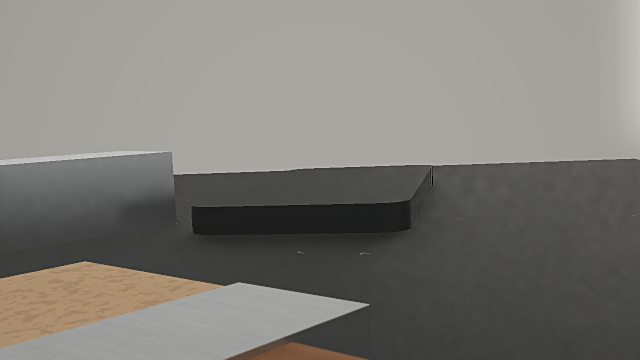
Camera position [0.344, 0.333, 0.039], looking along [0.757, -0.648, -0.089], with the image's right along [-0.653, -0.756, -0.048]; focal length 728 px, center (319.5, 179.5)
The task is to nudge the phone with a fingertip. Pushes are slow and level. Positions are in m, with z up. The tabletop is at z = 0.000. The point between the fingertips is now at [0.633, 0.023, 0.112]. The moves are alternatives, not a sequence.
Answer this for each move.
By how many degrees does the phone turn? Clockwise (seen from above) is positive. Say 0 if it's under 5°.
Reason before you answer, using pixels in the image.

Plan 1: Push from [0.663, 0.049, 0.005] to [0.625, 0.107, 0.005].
Center of mass: [336, 192]
Path: [333, 172] to [297, 184]
Looking along the push, its line passes 0.030 m right of the center of mass.
Pushing on the right turns it counterclockwise.
Answer: -11

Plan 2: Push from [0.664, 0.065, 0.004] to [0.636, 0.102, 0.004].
Center of mass: [336, 192]
Path: [310, 175] to [291, 183]
Looking along the push, its line passes 0.032 m right of the center of mass.
Pushing on the right turns it counterclockwise.
Answer: -8
